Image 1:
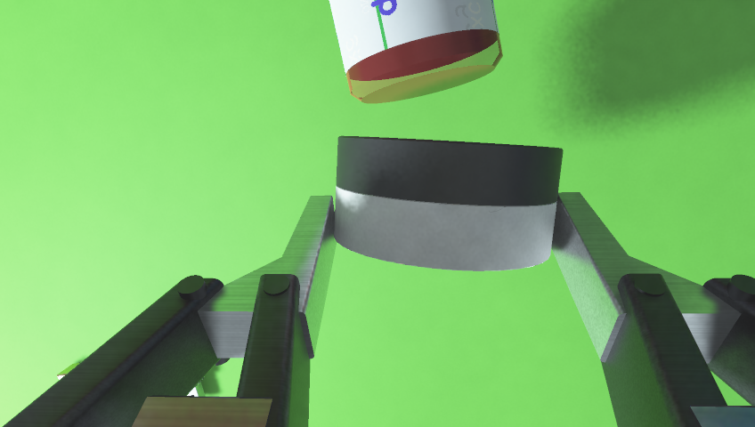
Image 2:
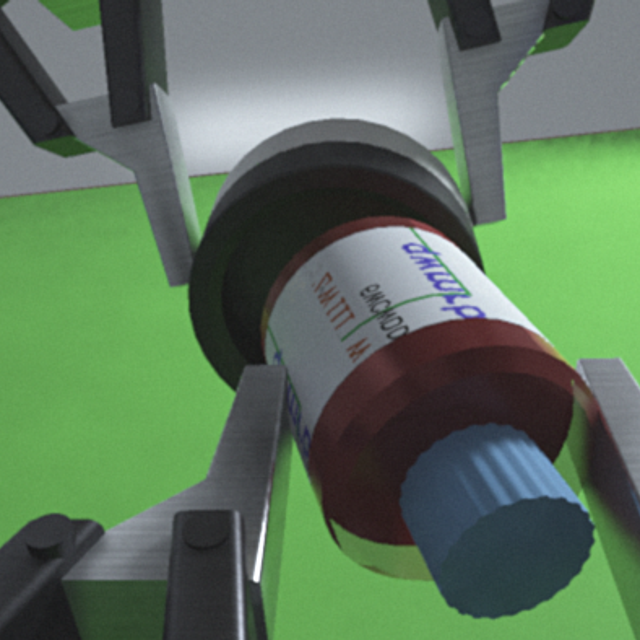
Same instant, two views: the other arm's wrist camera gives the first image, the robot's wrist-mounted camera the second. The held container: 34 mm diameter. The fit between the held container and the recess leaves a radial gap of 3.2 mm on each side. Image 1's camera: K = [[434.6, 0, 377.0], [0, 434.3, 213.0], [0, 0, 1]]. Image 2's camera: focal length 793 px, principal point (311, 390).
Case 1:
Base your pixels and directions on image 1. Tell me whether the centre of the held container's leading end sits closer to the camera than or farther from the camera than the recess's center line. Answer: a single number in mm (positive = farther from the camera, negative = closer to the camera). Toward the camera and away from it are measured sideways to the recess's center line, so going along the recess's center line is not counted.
-5
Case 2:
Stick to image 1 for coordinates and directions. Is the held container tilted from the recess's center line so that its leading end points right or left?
Right
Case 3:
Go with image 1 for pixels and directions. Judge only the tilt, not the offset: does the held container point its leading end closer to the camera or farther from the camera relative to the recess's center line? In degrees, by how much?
Closer, 0.5°
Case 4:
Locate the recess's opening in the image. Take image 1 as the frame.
(446, 142)
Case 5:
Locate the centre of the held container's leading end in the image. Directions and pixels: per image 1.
(426, 86)
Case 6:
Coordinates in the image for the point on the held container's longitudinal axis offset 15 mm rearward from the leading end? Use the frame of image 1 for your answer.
(412, 17)
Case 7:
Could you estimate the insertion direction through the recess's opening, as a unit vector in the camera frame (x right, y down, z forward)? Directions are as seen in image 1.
[-0.06, 0.99, 0.16]
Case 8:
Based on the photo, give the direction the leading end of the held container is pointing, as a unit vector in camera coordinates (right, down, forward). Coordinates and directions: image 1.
[0.22, 0.97, 0.11]
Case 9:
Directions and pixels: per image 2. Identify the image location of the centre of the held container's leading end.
(366, 317)
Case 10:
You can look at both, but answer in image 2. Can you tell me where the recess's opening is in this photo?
(336, 311)
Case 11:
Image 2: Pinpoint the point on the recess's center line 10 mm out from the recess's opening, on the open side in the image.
(335, 342)
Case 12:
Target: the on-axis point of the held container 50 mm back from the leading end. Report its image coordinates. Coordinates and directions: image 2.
(505, 541)
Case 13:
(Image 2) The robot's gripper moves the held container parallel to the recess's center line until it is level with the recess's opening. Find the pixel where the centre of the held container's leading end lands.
(365, 280)
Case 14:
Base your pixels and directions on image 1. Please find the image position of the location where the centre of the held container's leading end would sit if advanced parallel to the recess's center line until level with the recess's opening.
(422, 140)
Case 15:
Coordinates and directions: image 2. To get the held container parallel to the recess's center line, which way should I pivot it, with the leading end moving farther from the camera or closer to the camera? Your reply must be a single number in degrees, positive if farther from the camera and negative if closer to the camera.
-1.4
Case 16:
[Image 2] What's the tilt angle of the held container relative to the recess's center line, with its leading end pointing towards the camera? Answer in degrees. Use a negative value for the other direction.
-1.4
